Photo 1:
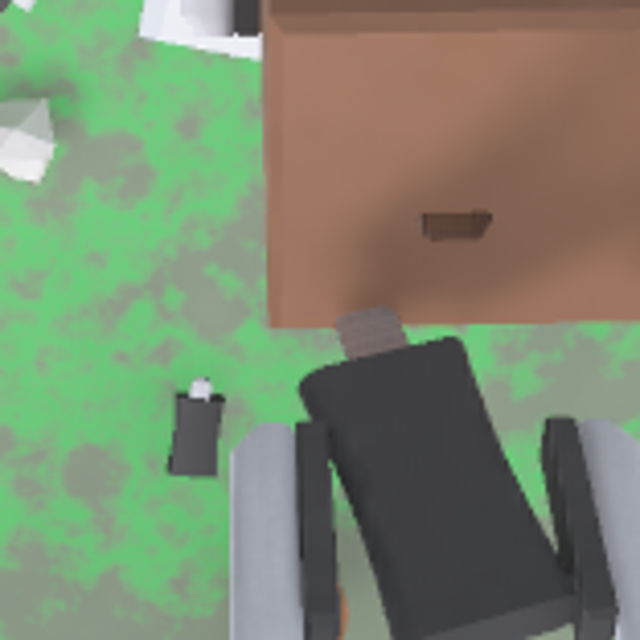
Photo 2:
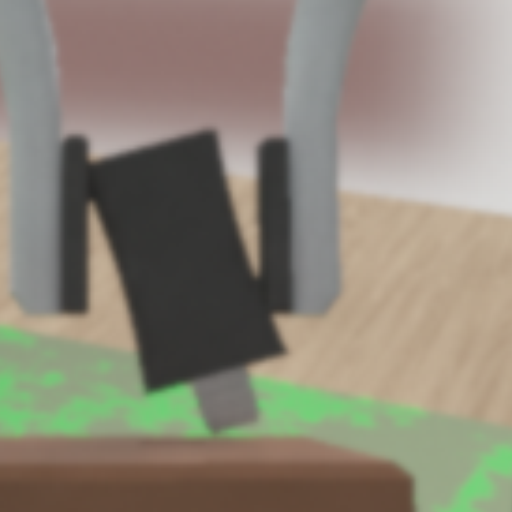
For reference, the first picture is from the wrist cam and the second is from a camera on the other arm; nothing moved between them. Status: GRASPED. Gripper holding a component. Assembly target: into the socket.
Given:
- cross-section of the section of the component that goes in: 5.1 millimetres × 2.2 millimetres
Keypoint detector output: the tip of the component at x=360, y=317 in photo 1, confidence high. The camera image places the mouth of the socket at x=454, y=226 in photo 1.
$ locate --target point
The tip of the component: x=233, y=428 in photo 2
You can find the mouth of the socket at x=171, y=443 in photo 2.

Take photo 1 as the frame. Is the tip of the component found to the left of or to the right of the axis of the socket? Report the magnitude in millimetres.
8.1 mm left
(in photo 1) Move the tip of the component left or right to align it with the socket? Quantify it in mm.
8.1 mm right
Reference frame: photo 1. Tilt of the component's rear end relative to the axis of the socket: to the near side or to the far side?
Far side
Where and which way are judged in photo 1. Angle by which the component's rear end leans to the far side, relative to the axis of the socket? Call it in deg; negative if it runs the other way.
+9
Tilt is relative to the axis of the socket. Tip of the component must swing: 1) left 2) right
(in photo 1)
2
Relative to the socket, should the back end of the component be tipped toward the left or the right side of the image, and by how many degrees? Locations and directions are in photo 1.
Toward the left side, 14 degrees
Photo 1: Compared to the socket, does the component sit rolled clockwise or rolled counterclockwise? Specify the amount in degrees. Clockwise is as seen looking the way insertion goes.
1° clockwise
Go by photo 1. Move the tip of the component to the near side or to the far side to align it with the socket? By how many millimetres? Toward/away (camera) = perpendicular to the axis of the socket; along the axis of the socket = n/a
7.5 mm to the near side
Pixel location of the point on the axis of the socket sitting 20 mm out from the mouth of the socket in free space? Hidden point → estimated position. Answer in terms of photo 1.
x=491, y=439
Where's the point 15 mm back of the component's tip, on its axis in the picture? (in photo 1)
x=430, y=484
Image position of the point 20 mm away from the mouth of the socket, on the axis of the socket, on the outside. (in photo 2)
x=168, y=201
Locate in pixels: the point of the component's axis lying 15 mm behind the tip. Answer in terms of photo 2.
x=183, y=267
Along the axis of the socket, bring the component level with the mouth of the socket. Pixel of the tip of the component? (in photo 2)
x=234, y=436
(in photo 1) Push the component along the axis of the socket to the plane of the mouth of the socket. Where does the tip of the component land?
x=359, y=311
